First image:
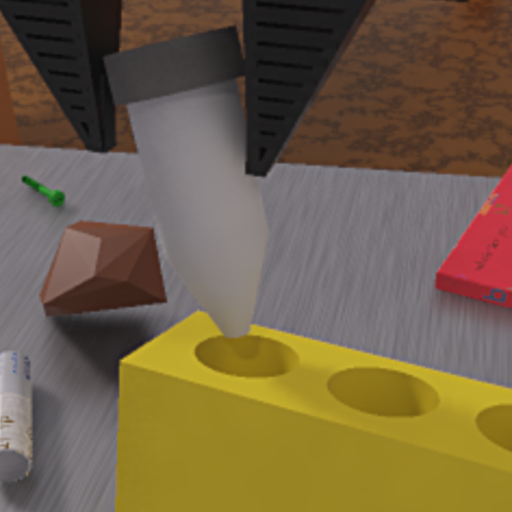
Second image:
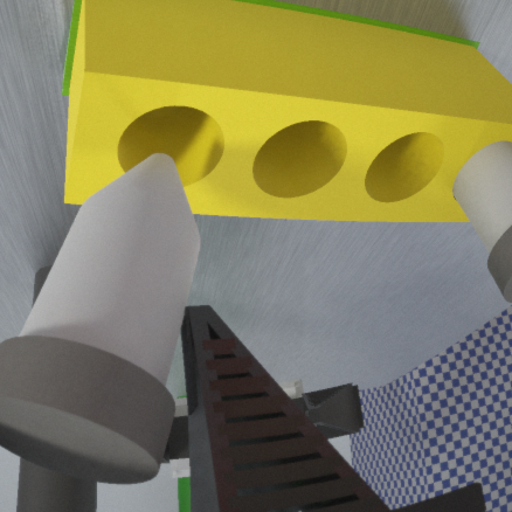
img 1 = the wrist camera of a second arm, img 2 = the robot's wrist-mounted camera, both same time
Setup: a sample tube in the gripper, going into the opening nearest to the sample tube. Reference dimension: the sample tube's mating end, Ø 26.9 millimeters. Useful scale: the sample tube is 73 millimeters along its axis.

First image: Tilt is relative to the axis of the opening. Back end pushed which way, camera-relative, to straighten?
Toward the camera.
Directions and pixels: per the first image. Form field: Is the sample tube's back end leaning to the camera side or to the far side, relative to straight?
The back end leans 5° to the far side.
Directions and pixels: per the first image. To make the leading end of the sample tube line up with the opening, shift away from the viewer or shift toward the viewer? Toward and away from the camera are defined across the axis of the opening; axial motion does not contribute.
Toward
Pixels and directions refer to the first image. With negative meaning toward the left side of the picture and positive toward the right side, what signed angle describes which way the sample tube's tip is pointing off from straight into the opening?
+17°
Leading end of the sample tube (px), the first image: (237, 333)
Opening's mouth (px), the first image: (247, 354)
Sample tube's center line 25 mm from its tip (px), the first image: (215, 239)
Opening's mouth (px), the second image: (171, 150)
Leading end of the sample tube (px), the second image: (161, 163)
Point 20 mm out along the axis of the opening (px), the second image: (181, 206)
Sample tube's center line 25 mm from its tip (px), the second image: (136, 237)
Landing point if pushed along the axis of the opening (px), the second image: (159, 149)
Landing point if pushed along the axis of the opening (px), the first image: (235, 352)
